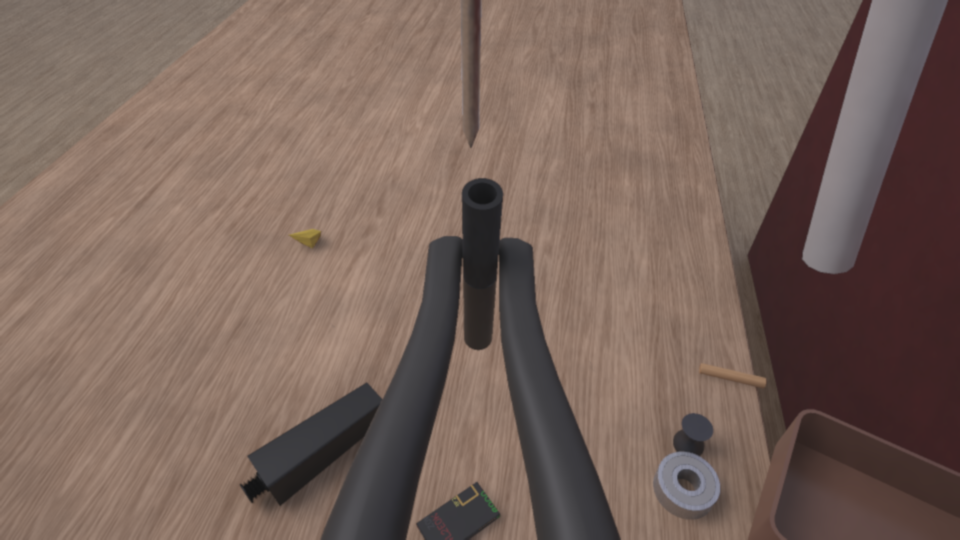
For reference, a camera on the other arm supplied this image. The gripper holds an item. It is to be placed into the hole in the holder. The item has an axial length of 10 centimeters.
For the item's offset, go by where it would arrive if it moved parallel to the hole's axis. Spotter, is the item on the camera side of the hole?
Yes
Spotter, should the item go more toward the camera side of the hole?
No
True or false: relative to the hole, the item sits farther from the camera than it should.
False
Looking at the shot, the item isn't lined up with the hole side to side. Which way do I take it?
Right
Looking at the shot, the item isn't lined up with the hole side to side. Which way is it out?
Left
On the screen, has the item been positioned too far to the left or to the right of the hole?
It has been positioned too far to the left.
